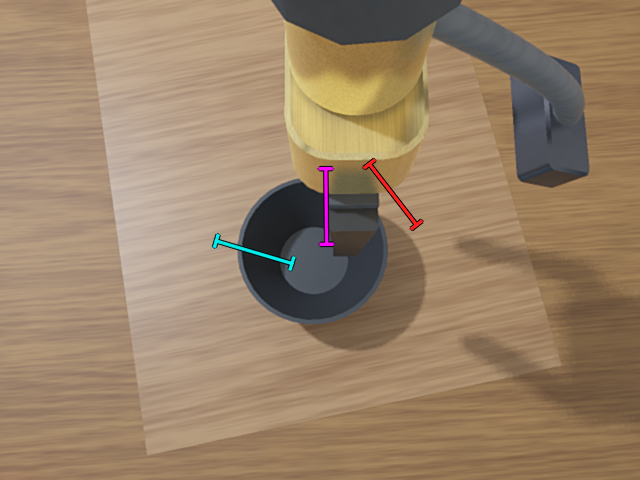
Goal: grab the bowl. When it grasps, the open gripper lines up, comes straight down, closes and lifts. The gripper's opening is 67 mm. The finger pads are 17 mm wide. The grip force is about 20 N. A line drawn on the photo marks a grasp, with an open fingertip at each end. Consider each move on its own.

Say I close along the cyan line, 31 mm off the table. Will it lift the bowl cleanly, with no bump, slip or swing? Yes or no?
No

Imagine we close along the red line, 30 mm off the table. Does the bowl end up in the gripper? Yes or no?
No

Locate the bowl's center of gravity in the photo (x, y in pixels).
(313, 255)
